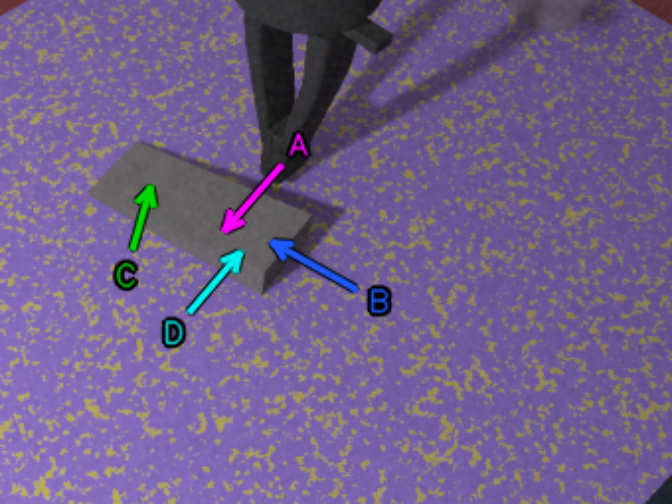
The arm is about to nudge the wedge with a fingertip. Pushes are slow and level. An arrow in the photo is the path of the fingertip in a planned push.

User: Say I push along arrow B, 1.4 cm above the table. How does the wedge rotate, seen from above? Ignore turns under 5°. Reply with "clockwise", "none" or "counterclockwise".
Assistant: none
